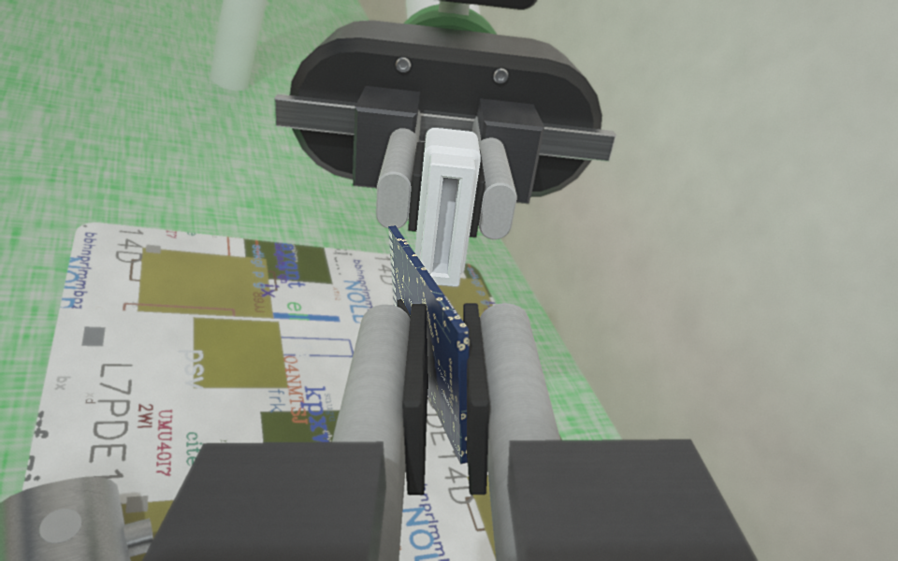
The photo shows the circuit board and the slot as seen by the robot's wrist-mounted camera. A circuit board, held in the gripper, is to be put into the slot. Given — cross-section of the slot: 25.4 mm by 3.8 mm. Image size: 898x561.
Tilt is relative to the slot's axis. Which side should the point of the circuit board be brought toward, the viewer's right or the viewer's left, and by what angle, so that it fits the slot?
The viewer's right, 16°
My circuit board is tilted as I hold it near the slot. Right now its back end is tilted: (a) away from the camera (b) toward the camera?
b
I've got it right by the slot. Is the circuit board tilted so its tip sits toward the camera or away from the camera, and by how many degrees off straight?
Tip away from the camera, 9°
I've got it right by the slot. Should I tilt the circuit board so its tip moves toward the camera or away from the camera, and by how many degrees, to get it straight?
Tip toward the camera, 9°
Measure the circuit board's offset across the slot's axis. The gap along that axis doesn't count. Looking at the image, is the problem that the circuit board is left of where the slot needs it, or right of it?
It's left of it.
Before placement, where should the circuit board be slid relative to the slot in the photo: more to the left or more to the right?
It should be slid more to the right.
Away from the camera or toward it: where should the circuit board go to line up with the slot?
Toward it
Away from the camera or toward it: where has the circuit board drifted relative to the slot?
Away from it
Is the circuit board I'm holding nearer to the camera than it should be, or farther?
It's farther than it should be.
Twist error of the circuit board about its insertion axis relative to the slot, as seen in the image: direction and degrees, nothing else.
counterclockwise 7°
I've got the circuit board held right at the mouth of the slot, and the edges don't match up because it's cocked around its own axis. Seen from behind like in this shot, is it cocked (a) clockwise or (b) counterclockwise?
b
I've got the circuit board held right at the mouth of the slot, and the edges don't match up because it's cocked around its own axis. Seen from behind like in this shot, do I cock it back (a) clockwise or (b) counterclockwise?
a
